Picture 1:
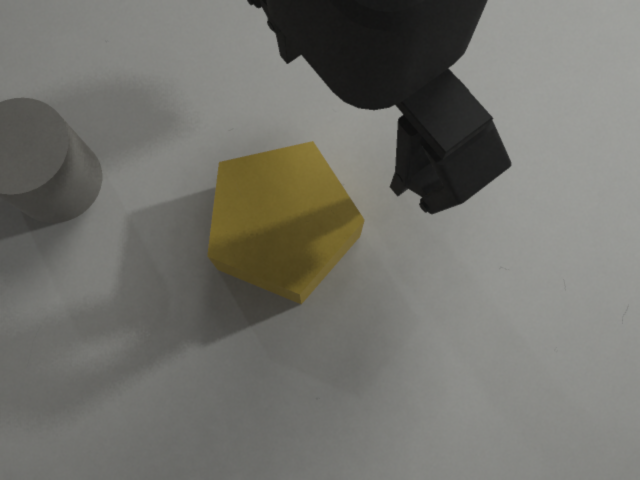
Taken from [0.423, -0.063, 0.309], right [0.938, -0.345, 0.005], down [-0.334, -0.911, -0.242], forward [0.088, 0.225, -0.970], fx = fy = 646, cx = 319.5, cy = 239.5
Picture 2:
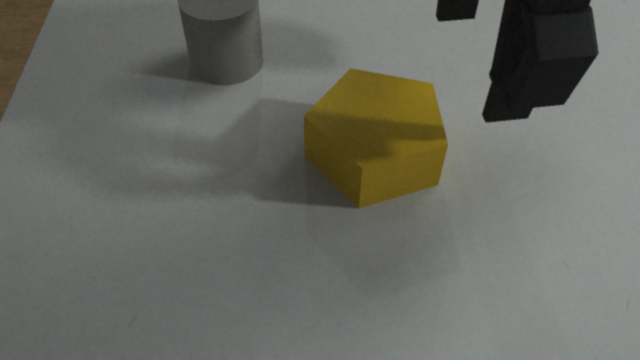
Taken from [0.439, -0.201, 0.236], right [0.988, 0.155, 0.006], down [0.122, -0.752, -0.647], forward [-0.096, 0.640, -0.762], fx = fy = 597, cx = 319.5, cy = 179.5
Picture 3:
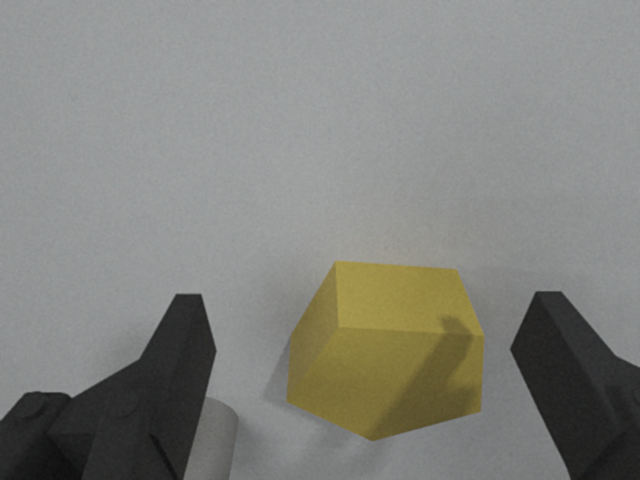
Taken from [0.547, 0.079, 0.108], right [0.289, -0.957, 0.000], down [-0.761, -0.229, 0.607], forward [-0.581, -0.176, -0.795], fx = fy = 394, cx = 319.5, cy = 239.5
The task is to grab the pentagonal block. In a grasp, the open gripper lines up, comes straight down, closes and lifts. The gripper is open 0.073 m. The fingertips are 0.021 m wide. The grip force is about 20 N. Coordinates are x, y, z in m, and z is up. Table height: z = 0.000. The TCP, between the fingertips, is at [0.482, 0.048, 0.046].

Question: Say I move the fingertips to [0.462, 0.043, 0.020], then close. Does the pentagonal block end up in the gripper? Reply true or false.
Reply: false

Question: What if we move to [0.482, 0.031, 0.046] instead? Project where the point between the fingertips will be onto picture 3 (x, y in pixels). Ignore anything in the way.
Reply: [428, 336]
